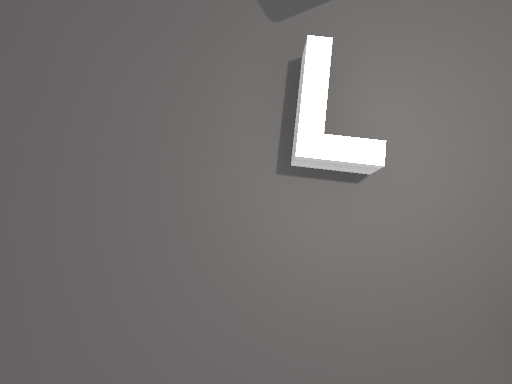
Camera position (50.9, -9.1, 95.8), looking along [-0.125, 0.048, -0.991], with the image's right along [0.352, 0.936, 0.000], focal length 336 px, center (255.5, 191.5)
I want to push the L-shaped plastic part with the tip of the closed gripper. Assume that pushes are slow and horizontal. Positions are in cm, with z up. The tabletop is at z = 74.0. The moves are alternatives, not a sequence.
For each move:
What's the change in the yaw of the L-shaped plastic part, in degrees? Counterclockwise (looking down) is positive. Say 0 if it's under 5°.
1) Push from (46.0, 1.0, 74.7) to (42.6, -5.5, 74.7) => 33
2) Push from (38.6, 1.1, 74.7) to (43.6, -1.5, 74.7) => 0
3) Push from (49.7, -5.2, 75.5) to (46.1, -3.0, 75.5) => 0
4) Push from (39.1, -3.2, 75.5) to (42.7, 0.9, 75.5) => -37
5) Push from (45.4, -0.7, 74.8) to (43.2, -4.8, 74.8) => 31
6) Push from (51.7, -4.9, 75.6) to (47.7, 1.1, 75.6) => 38
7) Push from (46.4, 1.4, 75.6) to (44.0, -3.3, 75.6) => 29
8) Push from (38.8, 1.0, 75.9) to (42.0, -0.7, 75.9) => 0
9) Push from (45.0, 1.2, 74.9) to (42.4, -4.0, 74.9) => 42
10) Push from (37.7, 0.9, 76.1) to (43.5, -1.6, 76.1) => 0
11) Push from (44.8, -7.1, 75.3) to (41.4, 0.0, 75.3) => -26
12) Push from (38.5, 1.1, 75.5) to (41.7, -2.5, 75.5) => 16
